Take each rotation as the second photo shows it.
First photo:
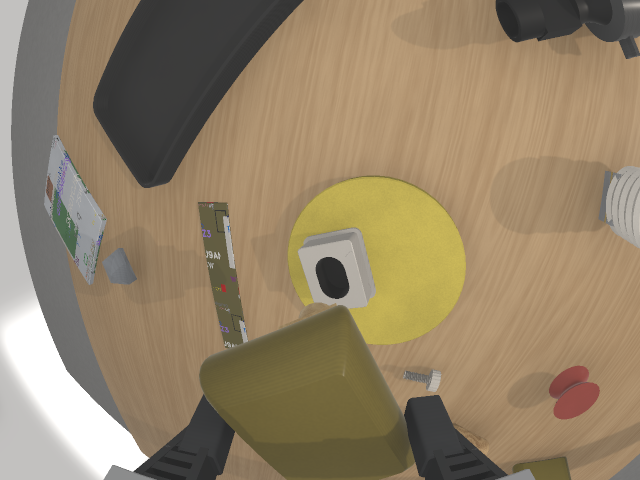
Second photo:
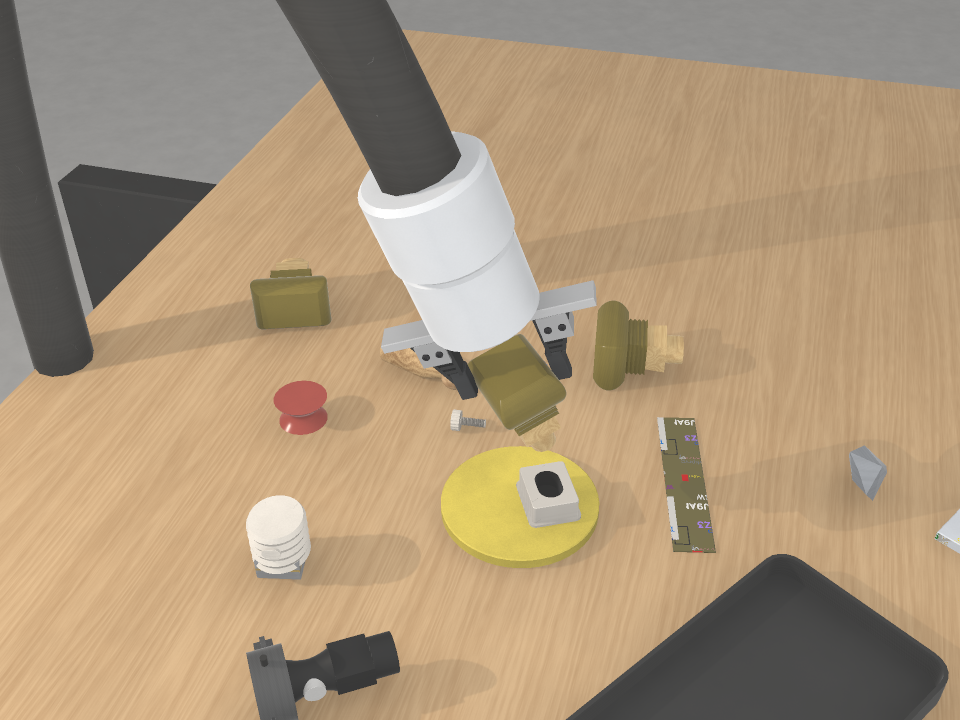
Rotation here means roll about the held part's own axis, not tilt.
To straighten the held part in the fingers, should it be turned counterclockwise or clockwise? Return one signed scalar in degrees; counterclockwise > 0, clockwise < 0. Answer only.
-26
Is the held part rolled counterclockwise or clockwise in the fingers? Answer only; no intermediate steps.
Counterclockwise
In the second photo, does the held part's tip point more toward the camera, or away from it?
Away
